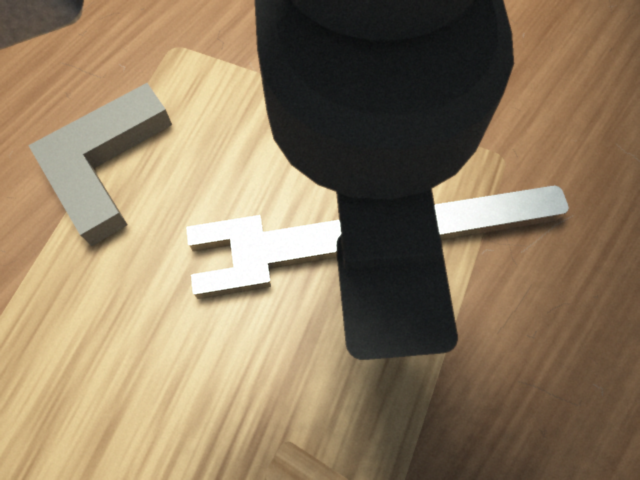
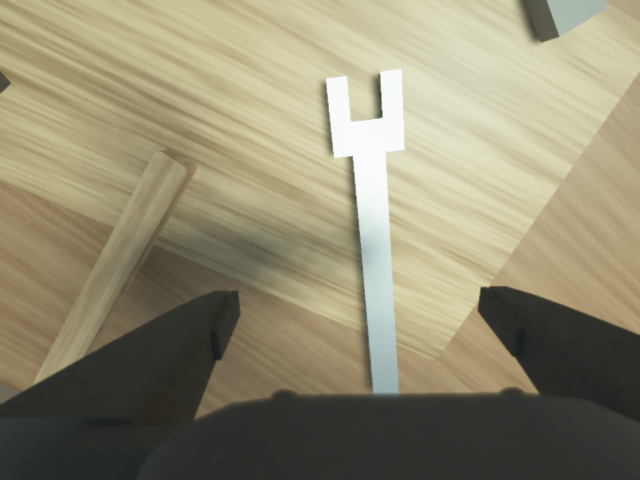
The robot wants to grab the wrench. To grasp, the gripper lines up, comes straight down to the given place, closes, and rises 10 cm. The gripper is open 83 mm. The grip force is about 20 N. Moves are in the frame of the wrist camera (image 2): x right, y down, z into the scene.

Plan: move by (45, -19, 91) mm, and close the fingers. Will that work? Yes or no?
Yes
